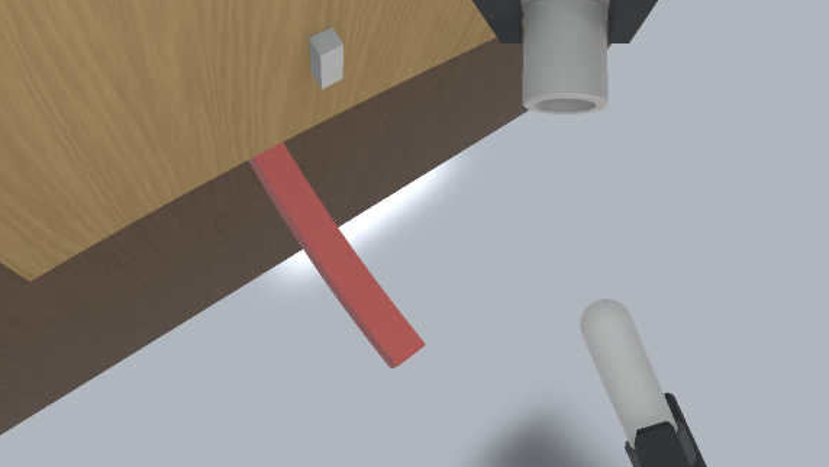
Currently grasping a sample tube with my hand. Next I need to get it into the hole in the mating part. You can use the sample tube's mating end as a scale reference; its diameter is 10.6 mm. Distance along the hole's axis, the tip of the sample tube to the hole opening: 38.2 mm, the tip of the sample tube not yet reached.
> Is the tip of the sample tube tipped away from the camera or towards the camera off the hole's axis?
towards
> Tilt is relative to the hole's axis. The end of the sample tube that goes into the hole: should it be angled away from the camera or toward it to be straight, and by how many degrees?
Away from the camera, 3°
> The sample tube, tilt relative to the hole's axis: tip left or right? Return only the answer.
left
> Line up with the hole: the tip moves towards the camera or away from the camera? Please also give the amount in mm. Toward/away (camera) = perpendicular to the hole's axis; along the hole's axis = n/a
towards, 10 mm
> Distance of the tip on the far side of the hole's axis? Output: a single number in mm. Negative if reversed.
10
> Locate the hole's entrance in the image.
(565, 105)
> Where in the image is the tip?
(596, 301)
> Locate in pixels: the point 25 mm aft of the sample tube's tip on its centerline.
(640, 405)
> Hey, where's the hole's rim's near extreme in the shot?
(564, 98)
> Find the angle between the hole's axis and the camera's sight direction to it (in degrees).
77 deg
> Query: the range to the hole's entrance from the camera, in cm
10.4 cm
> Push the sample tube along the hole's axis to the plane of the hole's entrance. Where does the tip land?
(595, 116)
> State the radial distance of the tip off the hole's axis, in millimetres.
11 mm
